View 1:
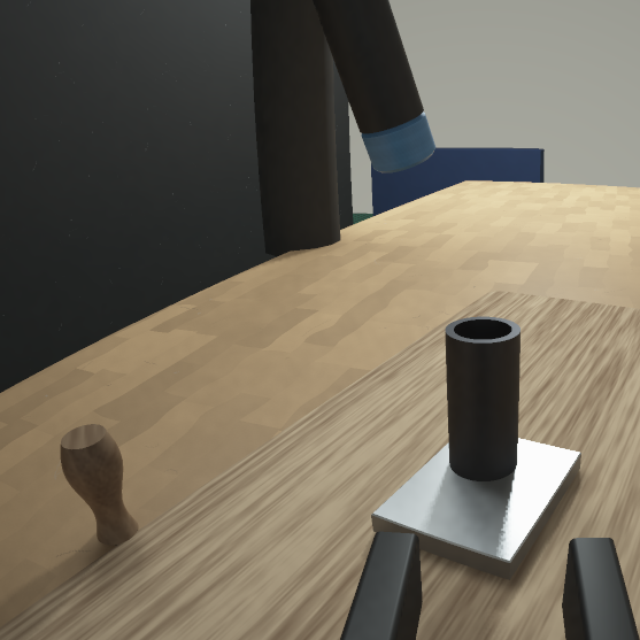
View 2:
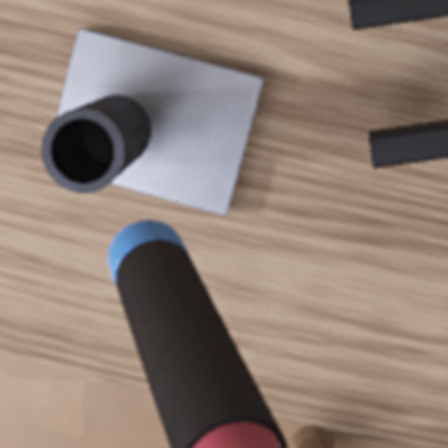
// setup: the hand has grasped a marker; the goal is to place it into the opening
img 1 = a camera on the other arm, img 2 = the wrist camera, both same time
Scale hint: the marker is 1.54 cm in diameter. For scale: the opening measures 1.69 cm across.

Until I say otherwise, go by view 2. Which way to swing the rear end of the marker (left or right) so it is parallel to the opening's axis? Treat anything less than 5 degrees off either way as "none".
left
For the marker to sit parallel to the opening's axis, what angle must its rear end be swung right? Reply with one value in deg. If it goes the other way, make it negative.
-18
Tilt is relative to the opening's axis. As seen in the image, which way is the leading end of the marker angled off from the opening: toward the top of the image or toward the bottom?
top
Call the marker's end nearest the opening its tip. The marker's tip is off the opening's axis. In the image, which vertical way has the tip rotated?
Up
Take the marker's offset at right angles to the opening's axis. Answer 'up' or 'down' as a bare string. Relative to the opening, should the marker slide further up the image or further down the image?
up
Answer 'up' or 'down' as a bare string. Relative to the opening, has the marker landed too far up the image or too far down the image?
down
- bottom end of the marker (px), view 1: (405, 160)
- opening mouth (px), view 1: (482, 329)
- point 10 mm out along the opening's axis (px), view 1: (482, 295)
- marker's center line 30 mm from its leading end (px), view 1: (364, 40)
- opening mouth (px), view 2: (82, 151)
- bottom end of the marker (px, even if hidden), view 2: (145, 253)
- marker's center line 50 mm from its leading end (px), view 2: (203, 391)
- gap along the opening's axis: 49.8 mm
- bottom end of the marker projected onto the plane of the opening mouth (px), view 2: (176, 204)
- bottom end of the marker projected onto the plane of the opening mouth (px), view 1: (413, 357)
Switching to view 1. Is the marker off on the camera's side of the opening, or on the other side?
the camera's side
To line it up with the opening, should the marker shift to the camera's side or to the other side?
the other side
